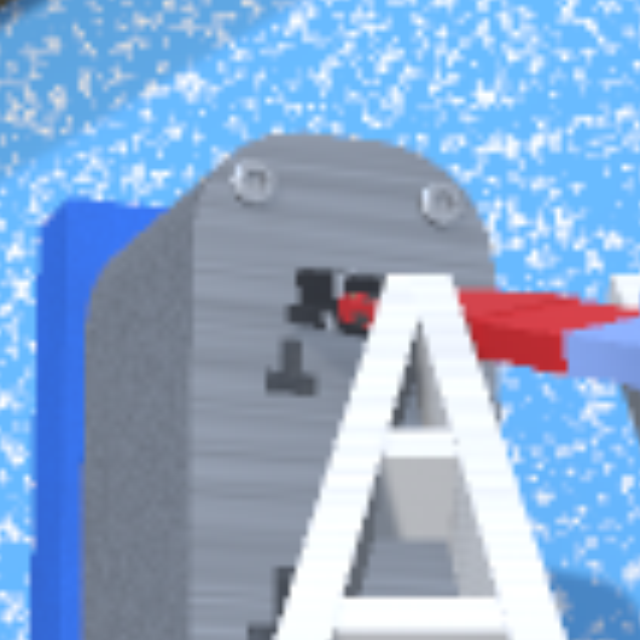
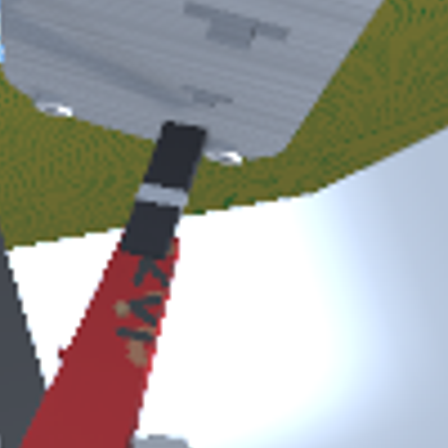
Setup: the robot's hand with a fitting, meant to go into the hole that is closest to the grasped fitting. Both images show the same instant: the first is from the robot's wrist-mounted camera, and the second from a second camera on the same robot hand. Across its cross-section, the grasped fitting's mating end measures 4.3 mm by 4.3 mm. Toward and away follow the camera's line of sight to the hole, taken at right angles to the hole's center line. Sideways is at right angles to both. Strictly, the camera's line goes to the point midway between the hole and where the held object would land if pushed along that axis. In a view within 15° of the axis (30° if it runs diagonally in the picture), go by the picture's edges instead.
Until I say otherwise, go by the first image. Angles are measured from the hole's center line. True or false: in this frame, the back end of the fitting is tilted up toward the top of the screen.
False
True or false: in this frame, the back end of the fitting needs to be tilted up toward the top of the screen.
True
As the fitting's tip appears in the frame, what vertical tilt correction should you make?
Tip tilted down
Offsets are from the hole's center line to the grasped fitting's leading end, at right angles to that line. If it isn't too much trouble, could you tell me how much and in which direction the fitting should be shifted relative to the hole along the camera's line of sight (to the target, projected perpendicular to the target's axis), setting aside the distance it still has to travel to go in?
3.6 mm toward the camera
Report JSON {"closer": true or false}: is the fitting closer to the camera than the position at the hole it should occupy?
{"closer": false}
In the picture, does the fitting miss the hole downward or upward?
It misses upward in the picture.
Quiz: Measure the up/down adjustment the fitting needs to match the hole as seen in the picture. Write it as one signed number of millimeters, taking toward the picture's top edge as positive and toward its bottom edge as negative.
-4.7 mm
